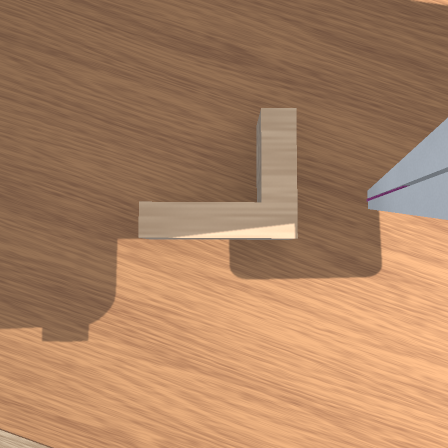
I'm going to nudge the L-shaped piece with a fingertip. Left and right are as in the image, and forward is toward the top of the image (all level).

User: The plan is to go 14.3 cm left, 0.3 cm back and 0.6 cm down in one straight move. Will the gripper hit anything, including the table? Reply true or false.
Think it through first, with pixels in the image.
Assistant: Path of the gripper's tip: [377, 200] to [111, 206]
Height above the table: 0.8 cm to 0.2 cm
After 4.0 cm, a finger hits the L-shaped piece at [296, 185].
Answer: true
